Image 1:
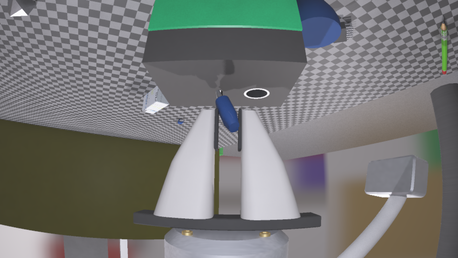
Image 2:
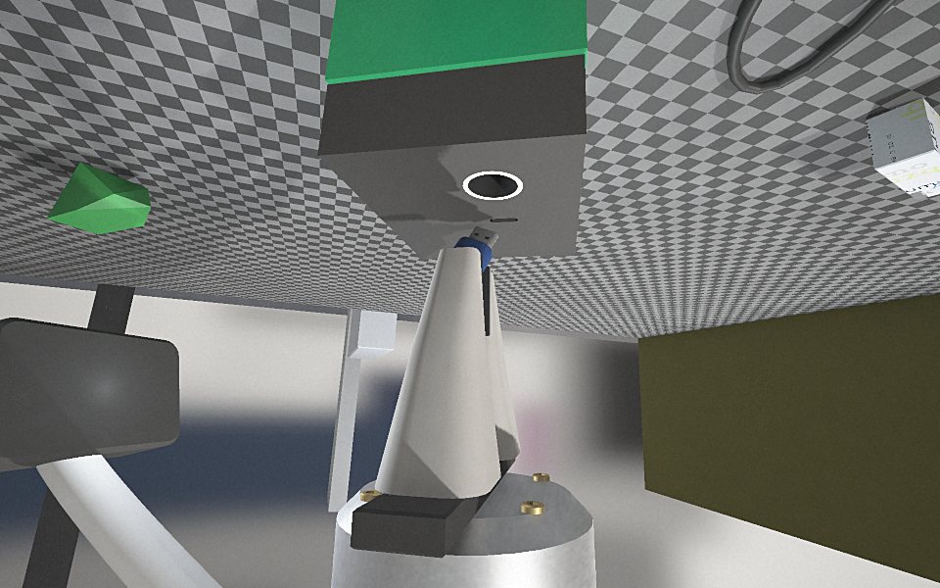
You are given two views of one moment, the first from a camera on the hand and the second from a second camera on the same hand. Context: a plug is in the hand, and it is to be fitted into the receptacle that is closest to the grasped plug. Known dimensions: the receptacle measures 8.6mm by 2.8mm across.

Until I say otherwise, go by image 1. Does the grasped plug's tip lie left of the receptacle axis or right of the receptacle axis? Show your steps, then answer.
Leading end at (218, 94), receptacle at (220, 93)
Gap along the axis ≈ 3.1 mm
Pushed straight in, it lands at (218, 89)
Its miss has a component of 2.0 px left
Scale that way ≈ 1.69 px/mm
Offset = 2.0 / 1.69 = 1.2 mm
Answer: left
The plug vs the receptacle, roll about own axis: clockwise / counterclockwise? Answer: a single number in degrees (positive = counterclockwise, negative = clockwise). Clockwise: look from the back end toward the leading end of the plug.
1
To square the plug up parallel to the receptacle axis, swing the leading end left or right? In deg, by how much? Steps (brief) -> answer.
Leading end at (218, 94)
20 mm back along its center line: (230, 119)
If it were straight, that would be at (217, 128)
The difference has a component of 12.5 px right
At about 1.87 px/mm, that's 12.5 / 1.87 = 6.7 mm
Its back end leans asin(6.7 / 20) = 20° that way, so its leading end points left
Answer: 20 degrees right
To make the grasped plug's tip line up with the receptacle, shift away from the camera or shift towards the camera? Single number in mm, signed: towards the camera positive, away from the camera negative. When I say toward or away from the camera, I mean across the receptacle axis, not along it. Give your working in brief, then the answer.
Image 1: leading end at (218, 94), receptacle at (220, 93)
Image 2: leading end at (487, 231), receptacle at (503, 220)
Let g be the gap along the axis, d the offset away from image 1's camera, and s the offset to the right in image 1
s ≈ -1.2 mm
In image 1 it looks 0.8 mm out along the axis: 0.92 g + 0.4 d = 0.8
In image 2 it looks -5.1 mm across the axis (right is positive): 1.0 d - 0.09 s = -5.1
Solving: g = 3.1 mm, d = -5.2 mm
Answer: -5.2
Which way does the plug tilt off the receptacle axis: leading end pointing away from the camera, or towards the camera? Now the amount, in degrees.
25 degrees away
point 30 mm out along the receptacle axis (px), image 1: (219, 142)
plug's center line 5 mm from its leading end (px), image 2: (479, 242)
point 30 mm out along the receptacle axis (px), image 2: (501, 316)
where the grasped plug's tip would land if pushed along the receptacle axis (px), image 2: (487, 222)
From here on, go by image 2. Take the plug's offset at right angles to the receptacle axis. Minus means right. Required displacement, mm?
-5.0 mm
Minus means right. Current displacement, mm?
5.0 mm
